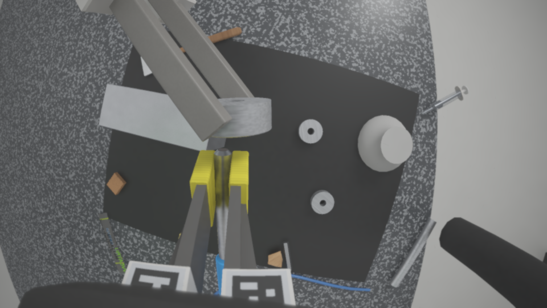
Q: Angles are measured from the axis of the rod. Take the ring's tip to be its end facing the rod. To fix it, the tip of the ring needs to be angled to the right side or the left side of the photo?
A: It needs to be angled to the left side.
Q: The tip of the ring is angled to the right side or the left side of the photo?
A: It is angled to the right side.
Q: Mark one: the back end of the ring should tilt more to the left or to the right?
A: right
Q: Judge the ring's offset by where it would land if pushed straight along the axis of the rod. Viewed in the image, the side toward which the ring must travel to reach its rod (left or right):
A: Left
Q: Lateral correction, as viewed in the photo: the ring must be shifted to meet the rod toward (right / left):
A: Left
